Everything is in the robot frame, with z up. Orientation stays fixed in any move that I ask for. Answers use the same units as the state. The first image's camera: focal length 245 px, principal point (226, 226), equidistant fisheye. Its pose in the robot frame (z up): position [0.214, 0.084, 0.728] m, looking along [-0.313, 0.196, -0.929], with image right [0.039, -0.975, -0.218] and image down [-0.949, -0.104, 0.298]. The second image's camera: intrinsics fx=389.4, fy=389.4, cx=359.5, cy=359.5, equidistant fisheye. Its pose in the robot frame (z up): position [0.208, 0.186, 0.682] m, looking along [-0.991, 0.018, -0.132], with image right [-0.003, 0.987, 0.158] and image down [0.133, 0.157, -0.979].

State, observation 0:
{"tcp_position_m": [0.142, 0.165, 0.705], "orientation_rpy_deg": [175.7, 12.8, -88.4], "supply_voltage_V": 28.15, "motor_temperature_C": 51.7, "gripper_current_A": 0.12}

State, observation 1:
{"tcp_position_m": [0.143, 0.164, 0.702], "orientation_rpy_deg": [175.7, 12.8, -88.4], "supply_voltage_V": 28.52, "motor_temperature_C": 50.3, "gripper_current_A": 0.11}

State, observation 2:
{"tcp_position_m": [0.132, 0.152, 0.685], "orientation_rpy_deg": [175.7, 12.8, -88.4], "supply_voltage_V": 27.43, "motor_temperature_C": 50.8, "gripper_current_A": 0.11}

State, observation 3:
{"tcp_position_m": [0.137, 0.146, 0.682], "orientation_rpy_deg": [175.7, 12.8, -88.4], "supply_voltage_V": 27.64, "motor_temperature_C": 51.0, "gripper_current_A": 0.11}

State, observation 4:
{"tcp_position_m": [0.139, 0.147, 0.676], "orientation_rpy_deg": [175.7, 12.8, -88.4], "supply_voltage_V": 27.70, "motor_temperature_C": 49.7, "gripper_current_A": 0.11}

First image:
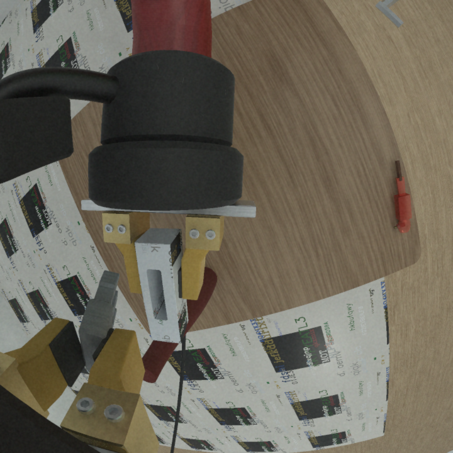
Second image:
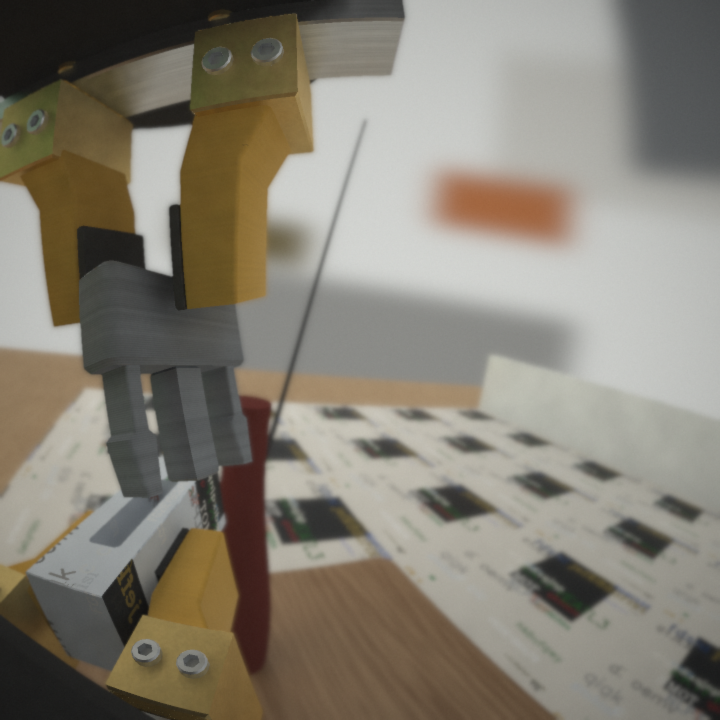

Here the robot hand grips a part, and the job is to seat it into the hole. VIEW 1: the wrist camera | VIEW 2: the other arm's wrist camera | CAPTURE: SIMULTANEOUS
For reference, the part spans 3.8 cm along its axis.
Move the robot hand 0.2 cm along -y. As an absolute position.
[0.139, 0.145, 0.676]
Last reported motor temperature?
49.7 C
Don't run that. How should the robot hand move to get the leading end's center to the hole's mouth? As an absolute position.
[0.131, 0.129, 0.659]
